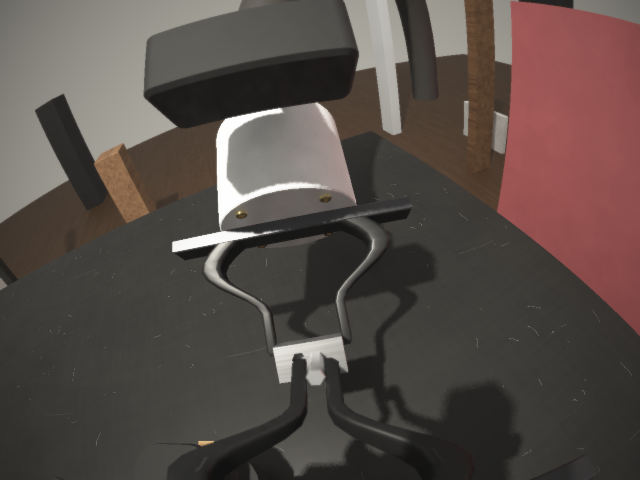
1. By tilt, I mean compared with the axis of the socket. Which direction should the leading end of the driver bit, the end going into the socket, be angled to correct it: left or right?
right

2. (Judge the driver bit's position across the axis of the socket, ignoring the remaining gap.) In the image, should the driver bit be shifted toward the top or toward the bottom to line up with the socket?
Toward the bottom

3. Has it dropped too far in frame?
No

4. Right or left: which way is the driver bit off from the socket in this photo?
It's off to the right.

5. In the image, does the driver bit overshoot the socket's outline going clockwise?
Yes.
